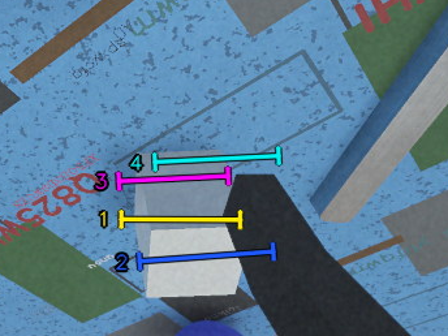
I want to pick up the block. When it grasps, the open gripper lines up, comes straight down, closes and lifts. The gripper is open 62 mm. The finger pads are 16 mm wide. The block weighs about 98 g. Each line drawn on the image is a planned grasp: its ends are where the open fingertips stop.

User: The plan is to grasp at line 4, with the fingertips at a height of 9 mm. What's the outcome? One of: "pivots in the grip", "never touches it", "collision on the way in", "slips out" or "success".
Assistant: collision on the way in
